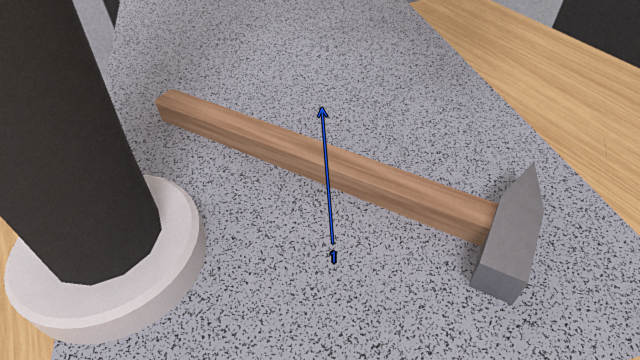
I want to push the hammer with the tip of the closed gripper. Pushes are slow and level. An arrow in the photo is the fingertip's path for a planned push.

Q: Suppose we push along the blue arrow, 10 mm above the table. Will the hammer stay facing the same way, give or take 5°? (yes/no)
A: no

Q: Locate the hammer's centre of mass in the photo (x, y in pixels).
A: (471, 219)
